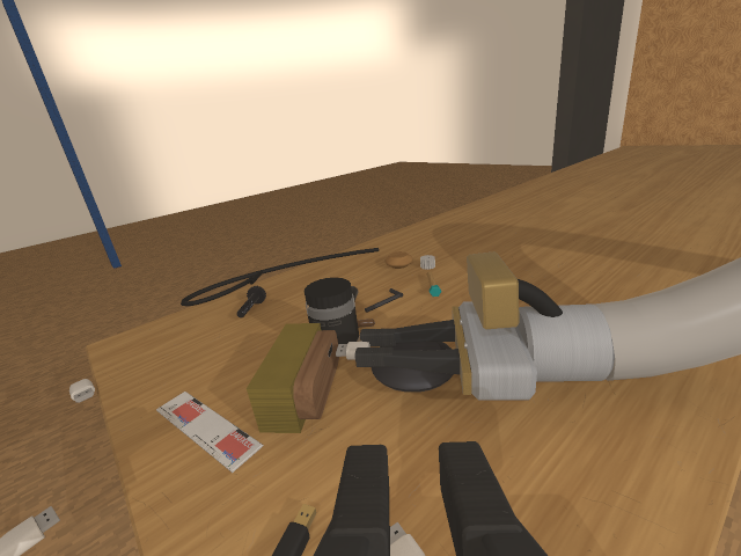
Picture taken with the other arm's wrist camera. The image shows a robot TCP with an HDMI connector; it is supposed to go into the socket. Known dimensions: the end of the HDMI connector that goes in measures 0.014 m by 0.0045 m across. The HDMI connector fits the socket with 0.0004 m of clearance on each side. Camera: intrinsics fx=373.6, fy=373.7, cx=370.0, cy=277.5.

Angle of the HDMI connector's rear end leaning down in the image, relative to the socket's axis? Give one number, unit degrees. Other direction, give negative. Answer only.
0
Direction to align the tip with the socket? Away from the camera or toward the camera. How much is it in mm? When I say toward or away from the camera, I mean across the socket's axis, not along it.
Unclear from this view: probably between 7 mm toward and 9 mm away. I'd look again from closer, or from another side.
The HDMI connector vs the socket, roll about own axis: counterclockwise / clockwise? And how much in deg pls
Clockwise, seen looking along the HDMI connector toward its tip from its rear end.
Hard to tell from this view: probably between 7° clockwise and 26° counterclockwise. A closer look or another angle would help.
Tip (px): [337, 350]
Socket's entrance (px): [330, 350]
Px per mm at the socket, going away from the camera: 0.3
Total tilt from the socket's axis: 0°
